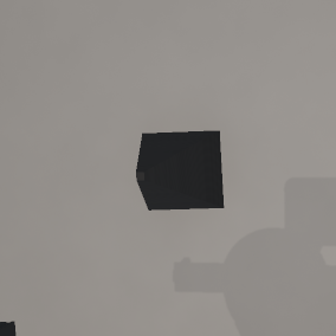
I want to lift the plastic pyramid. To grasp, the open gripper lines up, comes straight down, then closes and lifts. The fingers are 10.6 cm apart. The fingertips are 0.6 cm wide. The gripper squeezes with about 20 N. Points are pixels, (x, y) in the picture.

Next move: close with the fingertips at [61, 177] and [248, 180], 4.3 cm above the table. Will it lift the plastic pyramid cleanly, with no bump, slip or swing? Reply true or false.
true
